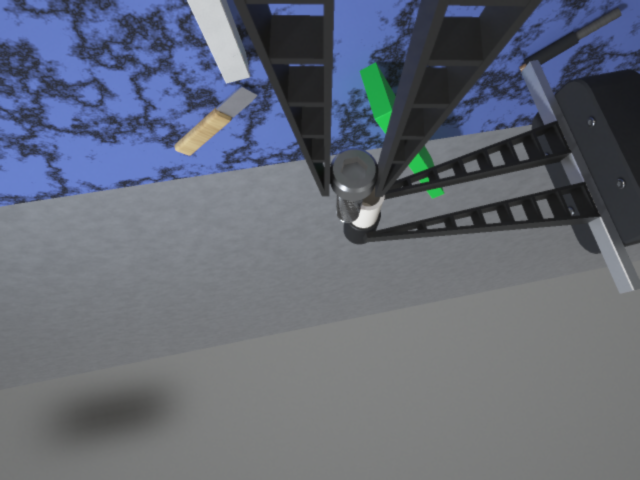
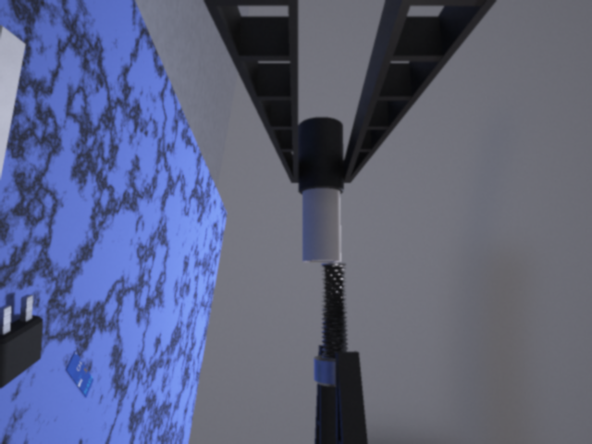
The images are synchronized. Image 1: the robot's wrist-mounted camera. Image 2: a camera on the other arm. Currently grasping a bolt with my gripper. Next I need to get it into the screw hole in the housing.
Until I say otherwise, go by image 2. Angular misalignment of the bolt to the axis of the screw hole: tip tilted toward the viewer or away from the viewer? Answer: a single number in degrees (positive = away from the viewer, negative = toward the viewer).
0

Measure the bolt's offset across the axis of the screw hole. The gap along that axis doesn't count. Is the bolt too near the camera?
No
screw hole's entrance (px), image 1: [368, 194]
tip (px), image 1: [347, 211]
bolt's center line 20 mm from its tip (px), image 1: [350, 194]
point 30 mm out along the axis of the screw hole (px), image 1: [376, 164]
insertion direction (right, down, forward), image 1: [0.01, 0.27, 0.96]
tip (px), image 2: [333, 263]
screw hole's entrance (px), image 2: [321, 261]
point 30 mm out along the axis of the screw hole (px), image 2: [322, 349]
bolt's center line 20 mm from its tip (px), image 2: [334, 317]
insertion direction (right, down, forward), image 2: [0.00, -0.99, 0.16]
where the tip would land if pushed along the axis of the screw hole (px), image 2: [333, 263]
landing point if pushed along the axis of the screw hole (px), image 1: [347, 212]
